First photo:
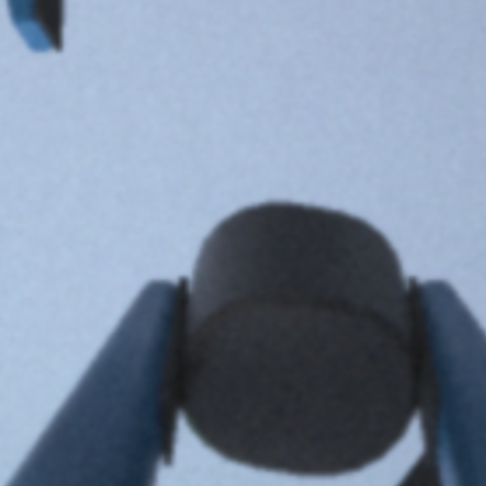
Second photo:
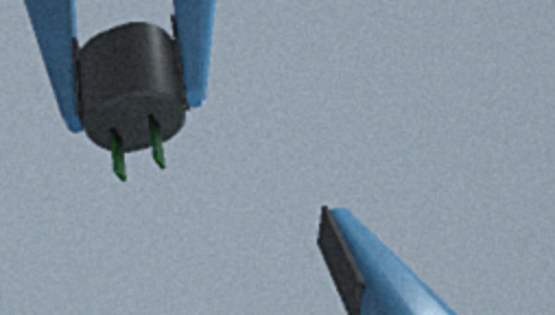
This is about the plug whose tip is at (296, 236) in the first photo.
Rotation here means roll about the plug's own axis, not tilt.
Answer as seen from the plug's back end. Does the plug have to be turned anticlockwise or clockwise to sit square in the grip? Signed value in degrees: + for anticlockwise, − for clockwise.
11

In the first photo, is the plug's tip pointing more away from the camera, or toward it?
away

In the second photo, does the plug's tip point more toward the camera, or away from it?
toward

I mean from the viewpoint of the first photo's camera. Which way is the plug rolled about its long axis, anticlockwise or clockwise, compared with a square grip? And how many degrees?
clockwise, 11°

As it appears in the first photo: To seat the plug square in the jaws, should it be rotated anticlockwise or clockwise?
anticlockwise
